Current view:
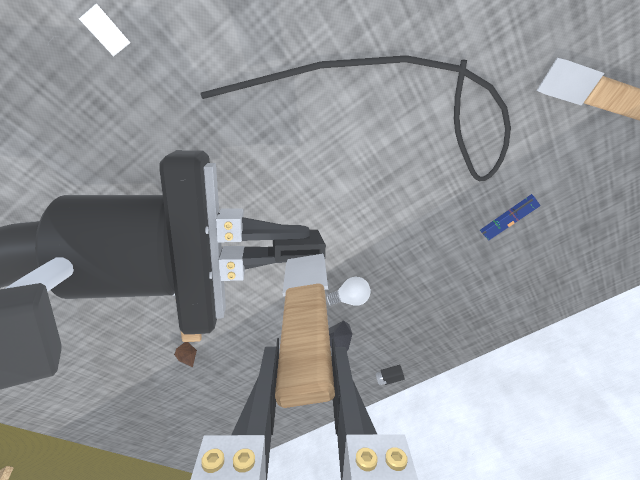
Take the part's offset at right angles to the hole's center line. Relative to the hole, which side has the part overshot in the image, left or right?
Right
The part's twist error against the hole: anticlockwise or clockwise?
The twist error is anticlockwise.
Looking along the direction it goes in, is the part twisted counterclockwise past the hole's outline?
Yes.
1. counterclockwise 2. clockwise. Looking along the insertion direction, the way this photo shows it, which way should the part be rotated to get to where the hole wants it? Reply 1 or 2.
2
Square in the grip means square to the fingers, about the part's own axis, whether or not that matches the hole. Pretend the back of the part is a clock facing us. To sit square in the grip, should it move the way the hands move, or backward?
It should move the way the hands move, 11.2°.
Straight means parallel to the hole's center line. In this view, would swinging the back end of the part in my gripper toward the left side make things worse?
Yes
